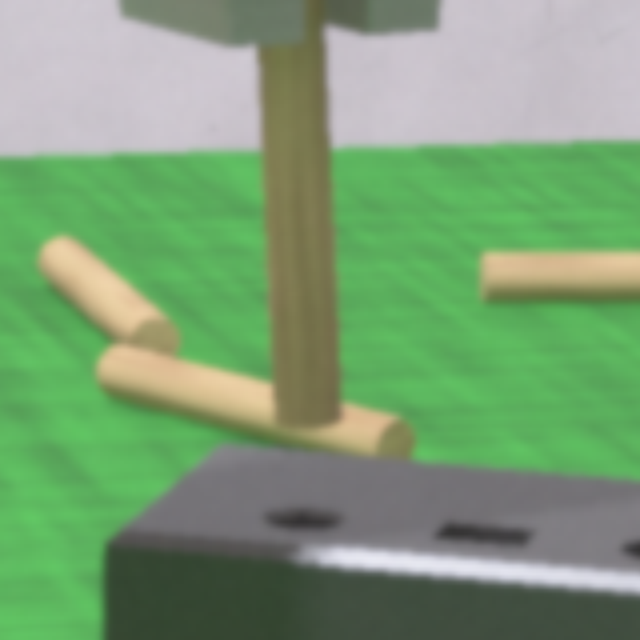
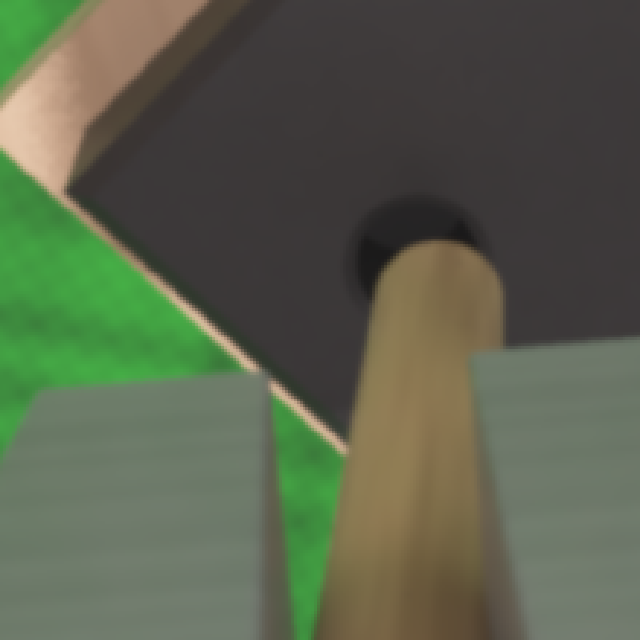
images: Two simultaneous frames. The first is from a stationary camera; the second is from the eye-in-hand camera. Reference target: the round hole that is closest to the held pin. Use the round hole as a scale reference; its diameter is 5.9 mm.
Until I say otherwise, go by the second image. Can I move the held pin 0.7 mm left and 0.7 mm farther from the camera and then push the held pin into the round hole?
No. Swing the held pin's rear end 5.1 degrees right, pivoting on its tip. Then make that move, and guide it straight in.
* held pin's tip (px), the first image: (308, 420)
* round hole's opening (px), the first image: (304, 519)
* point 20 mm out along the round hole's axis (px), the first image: (311, 282)
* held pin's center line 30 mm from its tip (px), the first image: (292, 65)
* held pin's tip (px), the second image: (439, 303)
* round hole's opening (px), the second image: (418, 266)
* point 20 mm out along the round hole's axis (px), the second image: (442, 411)
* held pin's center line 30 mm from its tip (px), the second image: (409, 591)
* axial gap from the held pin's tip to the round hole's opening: 8.2 mm
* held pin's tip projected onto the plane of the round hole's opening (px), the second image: (430, 250)
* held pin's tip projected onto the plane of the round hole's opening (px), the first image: (306, 516)
